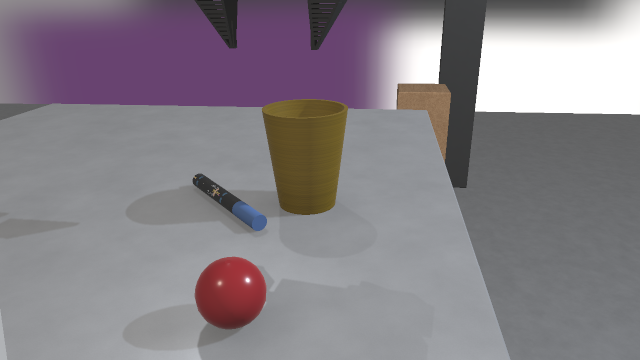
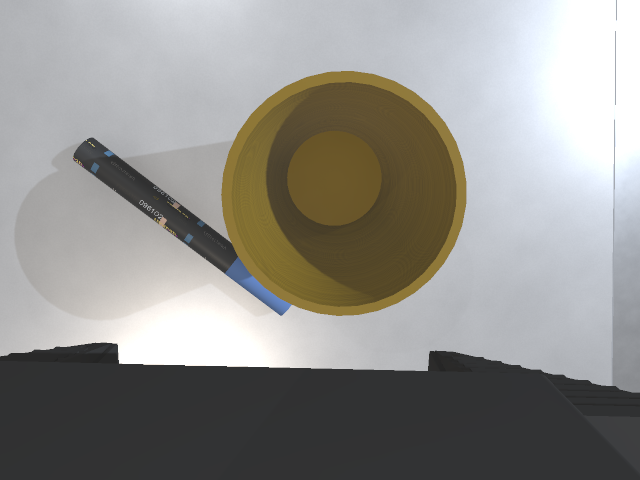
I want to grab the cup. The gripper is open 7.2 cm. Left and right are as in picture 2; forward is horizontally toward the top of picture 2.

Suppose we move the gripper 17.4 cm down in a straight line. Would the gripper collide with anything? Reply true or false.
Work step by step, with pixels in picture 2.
Path of the gripper's tip: (274, 358) to (301, 227)
Height above the table: 16.1 cm to -1.3 cm
After 6.0 cm, a finger hits the cup at (392, 293).
Answer: true
